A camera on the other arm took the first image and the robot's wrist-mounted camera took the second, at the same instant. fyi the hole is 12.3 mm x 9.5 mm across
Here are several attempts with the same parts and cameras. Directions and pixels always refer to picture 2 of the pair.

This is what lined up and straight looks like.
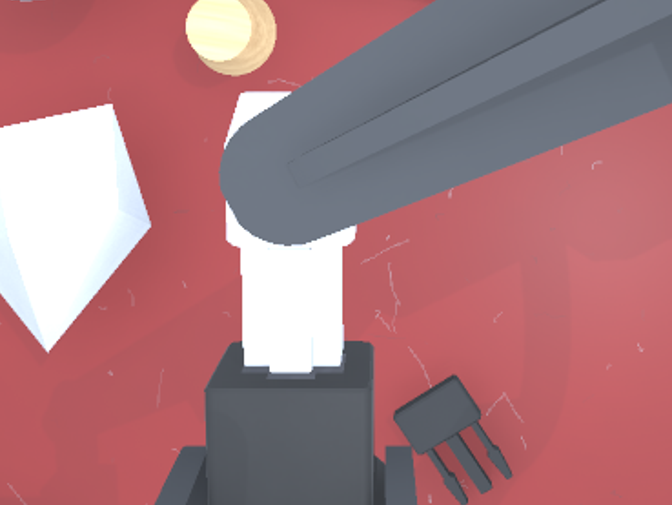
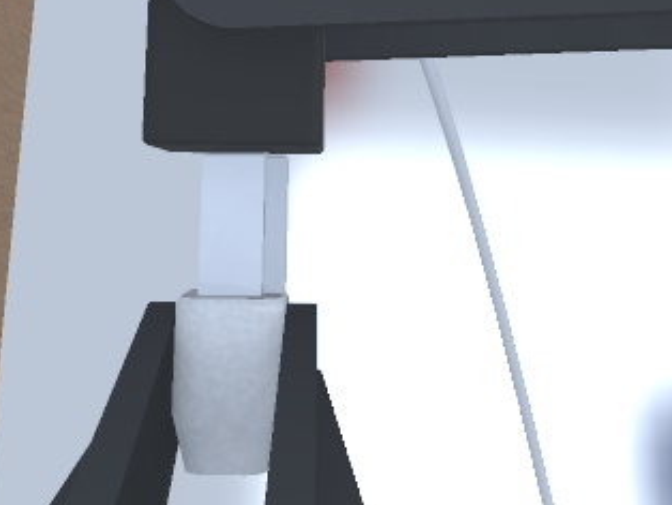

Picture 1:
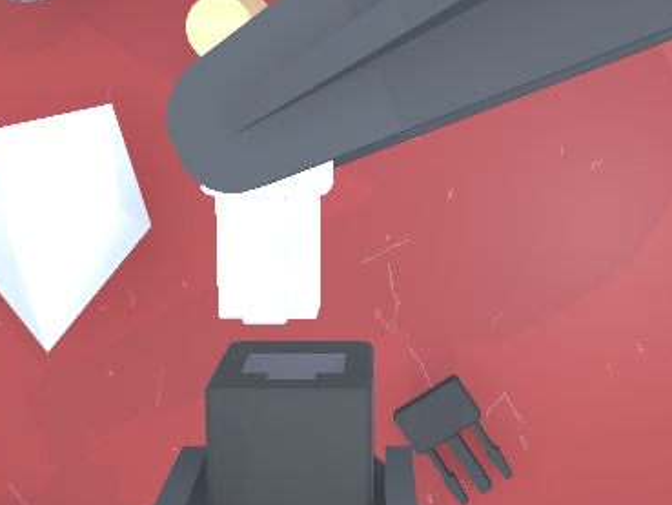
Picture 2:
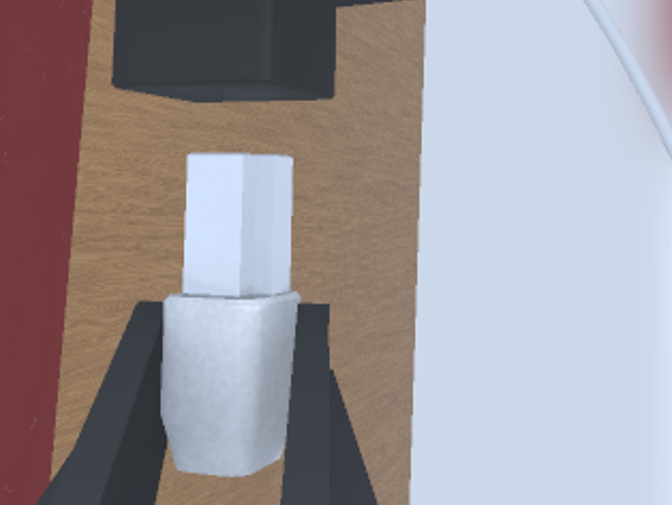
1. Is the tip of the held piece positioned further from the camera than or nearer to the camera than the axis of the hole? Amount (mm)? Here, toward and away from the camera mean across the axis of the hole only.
Further, 2 mm
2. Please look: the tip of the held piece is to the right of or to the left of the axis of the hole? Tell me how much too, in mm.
Right, 1 mm
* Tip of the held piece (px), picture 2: (238, 155)
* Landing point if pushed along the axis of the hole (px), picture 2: (240, 96)
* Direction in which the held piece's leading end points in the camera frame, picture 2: [0.01, -0.99, 0.17]

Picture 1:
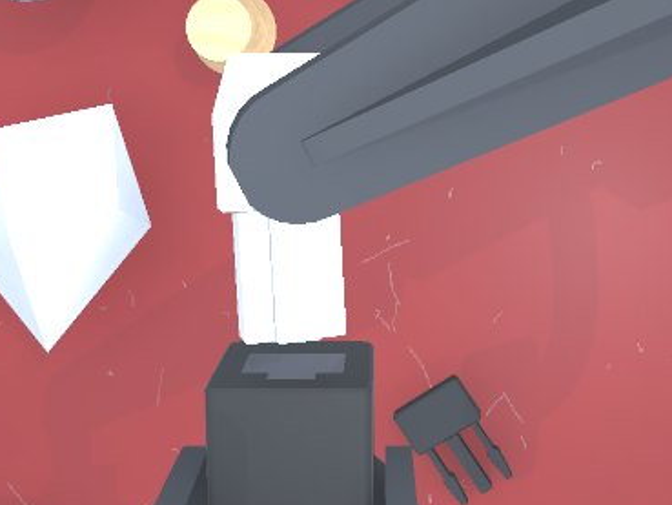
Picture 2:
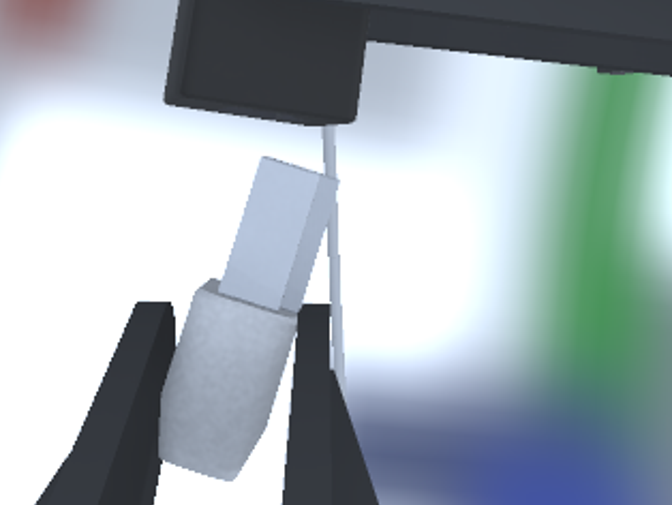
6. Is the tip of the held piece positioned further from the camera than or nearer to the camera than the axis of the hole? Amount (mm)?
Further, 1 mm
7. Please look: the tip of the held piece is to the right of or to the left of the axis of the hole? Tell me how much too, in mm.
Right, 5 mm
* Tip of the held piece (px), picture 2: (293, 164)
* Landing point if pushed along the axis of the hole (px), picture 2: (299, 120)
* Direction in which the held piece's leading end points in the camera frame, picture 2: [0.30, -0.94, 0.14]
